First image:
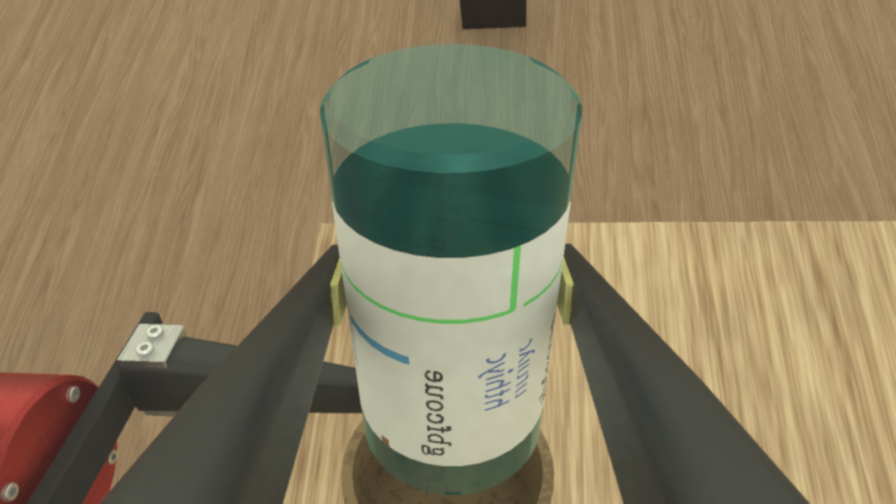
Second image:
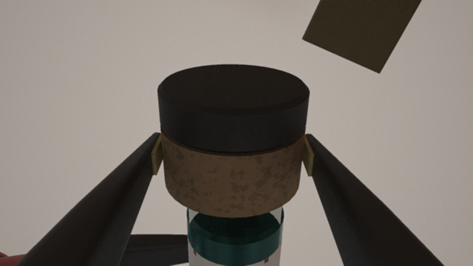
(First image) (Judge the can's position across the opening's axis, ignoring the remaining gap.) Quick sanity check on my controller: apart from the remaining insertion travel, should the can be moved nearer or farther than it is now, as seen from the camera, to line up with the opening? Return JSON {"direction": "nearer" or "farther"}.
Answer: {"direction": "nearer"}

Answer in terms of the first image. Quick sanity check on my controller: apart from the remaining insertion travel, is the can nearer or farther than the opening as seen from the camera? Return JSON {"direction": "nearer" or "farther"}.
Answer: {"direction": "farther"}

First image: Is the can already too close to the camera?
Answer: No

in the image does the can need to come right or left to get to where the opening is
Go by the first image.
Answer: left

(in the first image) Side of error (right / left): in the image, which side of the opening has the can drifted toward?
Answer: Right

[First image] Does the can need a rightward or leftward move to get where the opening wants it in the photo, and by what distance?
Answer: Leftward, 1.5 mm
